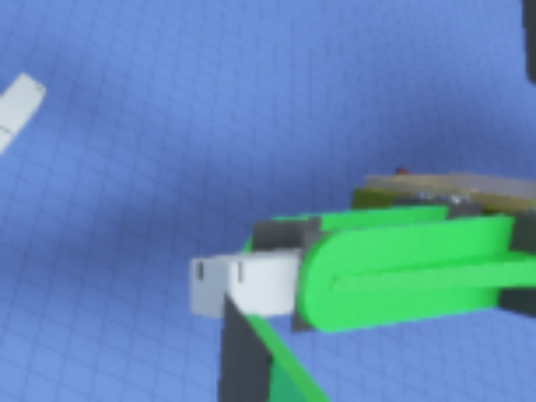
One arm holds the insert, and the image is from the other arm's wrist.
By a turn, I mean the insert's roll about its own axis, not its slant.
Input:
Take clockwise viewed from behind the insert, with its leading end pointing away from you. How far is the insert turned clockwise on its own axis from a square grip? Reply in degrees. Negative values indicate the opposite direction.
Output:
8
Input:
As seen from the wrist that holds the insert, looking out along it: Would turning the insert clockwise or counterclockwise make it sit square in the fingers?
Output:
Counterclockwise
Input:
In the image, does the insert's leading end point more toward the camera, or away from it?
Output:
Toward
